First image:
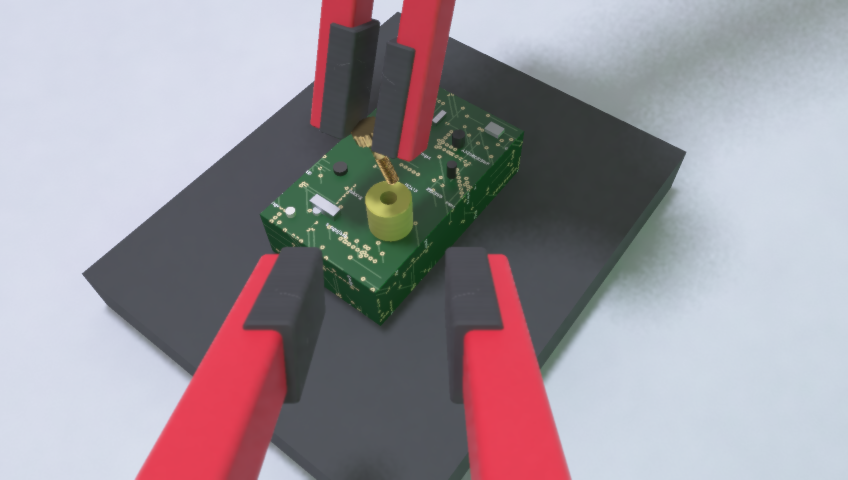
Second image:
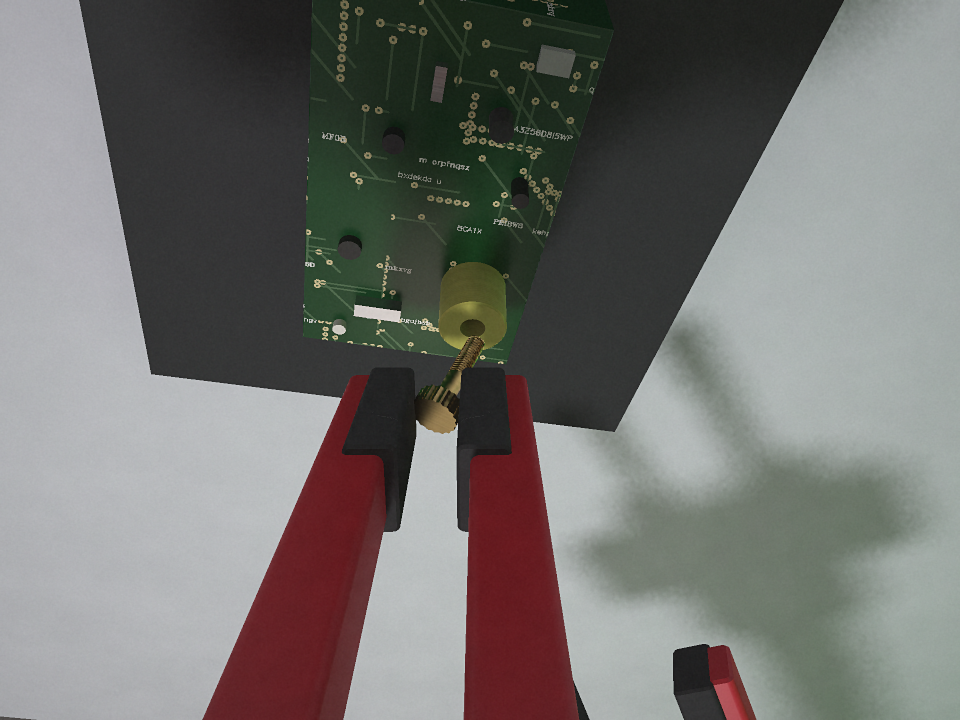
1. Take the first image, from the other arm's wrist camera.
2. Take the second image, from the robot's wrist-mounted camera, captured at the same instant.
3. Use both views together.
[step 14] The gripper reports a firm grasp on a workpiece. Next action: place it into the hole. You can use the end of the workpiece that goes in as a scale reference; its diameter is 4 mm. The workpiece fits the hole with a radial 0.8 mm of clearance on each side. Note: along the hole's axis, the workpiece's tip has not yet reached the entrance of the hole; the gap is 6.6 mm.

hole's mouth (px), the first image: [388, 197]
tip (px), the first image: [393, 180]
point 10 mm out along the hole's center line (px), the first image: [386, 178]
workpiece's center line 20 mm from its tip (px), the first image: [368, 132]
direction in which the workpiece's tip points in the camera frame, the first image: [0.34, 0.67, 0.66]
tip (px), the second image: [476, 342]
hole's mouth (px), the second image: [472, 328]
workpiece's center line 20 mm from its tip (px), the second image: [437, 408]
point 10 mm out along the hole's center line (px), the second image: [472, 361]
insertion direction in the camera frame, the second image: [0.00, -0.72, 0.69]
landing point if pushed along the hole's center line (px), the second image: [476, 320]
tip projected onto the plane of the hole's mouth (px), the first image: [394, 193]
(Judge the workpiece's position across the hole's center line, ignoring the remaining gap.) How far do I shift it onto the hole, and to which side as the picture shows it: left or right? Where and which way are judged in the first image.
2 mm to the left
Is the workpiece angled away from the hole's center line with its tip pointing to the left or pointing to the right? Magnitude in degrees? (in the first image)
right, 18°
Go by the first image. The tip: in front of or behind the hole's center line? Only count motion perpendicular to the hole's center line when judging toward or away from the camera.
behind
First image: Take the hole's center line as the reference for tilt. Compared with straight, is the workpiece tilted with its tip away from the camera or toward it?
It's tilted with its tip toward the camera.
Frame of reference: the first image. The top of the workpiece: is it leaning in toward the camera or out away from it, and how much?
Out away from the camera, 13 degrees
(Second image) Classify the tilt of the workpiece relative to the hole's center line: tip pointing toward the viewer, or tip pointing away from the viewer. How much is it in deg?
away, 1°
